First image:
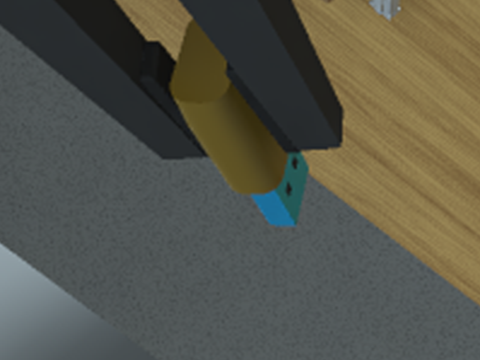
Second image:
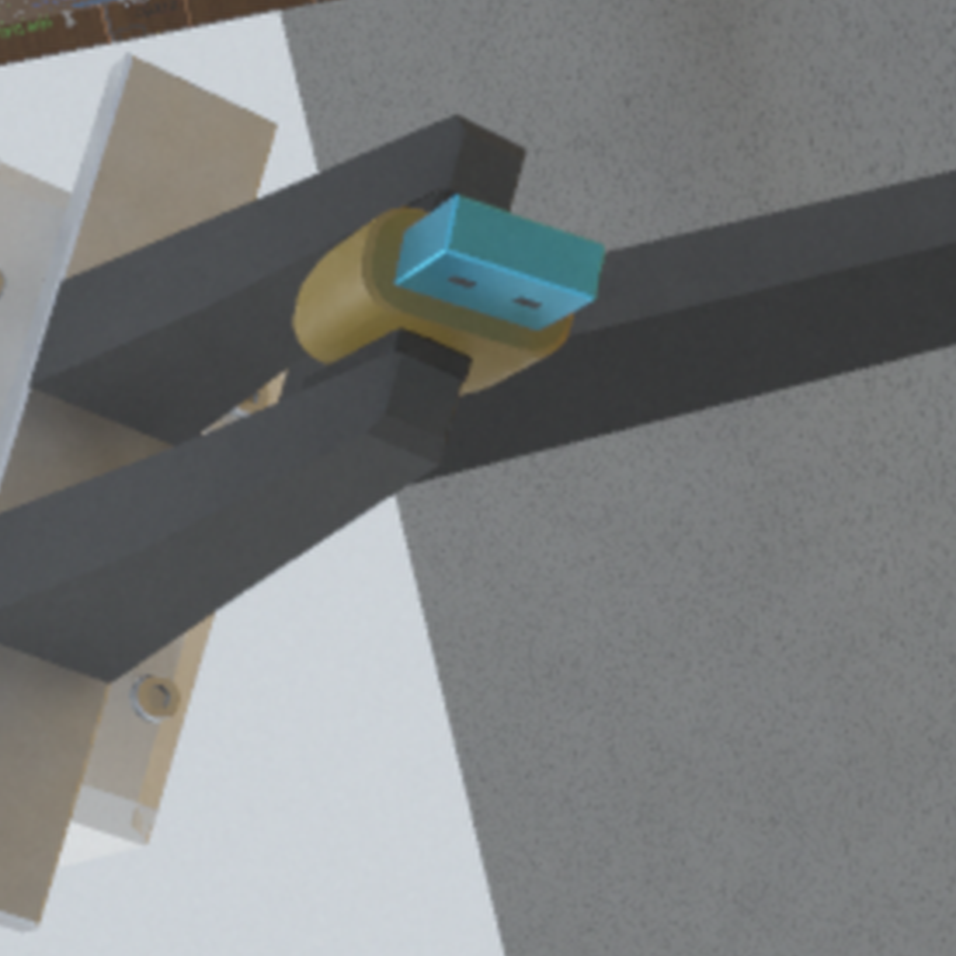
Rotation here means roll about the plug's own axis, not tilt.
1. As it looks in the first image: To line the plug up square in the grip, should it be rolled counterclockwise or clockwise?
counterclockwise
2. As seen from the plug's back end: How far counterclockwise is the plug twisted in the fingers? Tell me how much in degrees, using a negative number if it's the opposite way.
-5
